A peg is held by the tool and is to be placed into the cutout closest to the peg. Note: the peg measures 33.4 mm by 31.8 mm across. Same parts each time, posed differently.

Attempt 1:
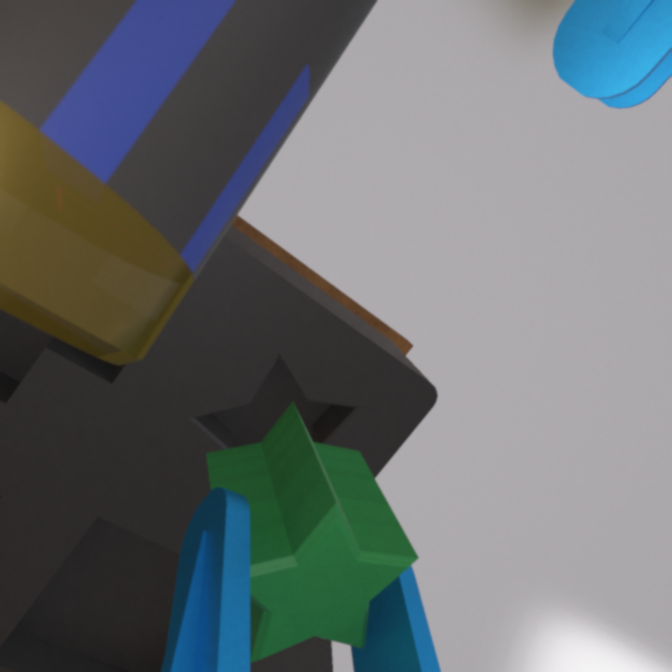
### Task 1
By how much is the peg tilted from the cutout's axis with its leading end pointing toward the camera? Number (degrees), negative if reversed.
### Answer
+3
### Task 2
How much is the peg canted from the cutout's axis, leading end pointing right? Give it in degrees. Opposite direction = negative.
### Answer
-2
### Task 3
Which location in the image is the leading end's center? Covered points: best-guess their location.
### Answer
[281, 470]
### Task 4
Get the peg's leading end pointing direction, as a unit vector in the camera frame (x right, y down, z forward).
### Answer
[-0.26, -0.36, 0.89]

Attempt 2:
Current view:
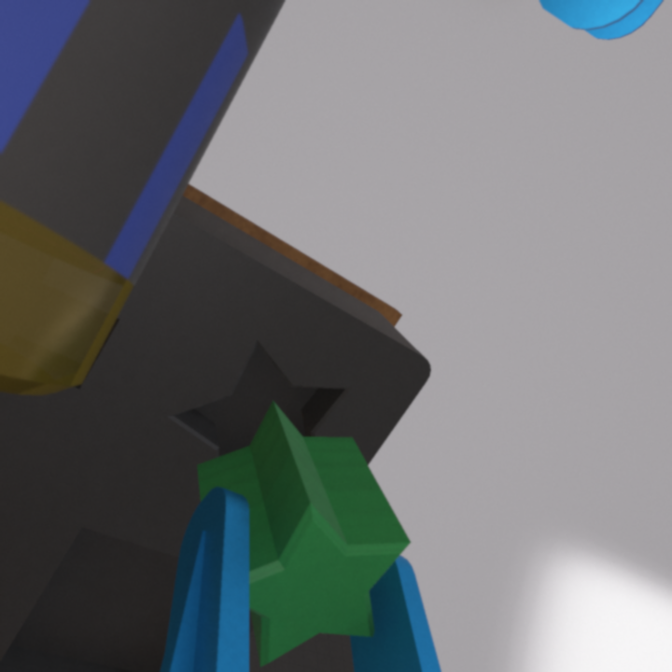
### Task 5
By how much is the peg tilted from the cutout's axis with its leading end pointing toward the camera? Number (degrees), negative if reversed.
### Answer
0
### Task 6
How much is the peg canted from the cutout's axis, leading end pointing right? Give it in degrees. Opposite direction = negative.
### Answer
0
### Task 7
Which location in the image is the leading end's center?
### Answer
[277, 468]
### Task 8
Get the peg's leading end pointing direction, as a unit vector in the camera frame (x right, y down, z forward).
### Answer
[-0.26, -0.36, 0.89]

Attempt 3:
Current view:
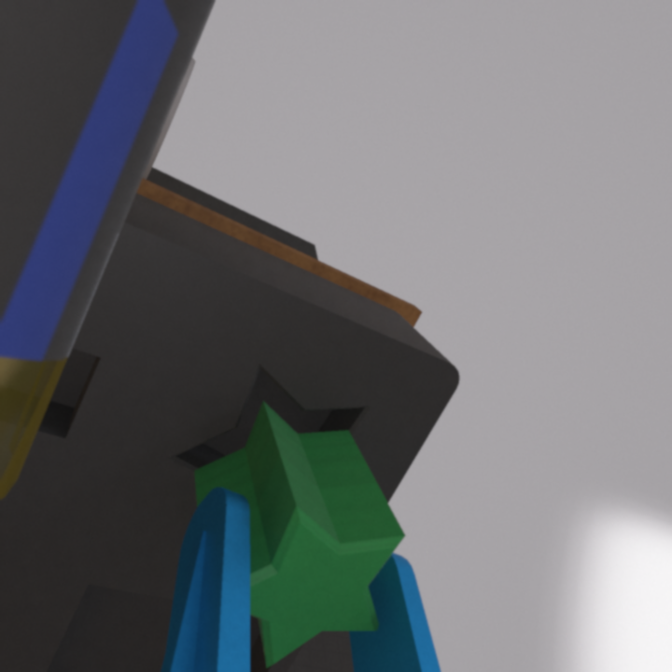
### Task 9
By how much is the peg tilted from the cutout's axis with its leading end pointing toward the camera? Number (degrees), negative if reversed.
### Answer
0
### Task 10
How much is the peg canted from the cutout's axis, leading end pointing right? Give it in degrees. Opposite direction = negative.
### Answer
0
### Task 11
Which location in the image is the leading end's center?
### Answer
[276, 467]
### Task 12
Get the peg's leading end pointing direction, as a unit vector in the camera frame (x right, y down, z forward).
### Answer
[-0.26, -0.37, 0.89]

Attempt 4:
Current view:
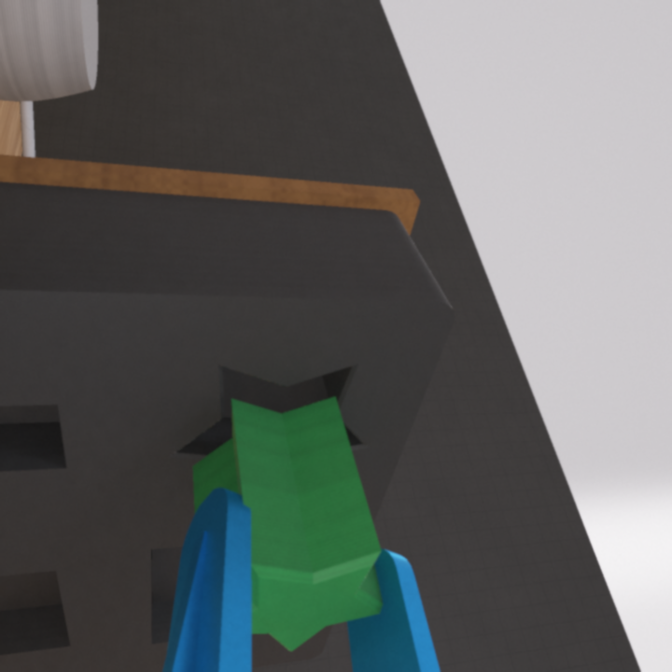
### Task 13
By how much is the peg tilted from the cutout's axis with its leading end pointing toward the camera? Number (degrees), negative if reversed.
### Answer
0
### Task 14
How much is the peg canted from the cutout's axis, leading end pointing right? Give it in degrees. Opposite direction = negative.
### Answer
0
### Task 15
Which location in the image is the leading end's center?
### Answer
[274, 441]
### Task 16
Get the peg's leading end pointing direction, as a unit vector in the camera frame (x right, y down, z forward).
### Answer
[-0.21, -0.64, 0.74]
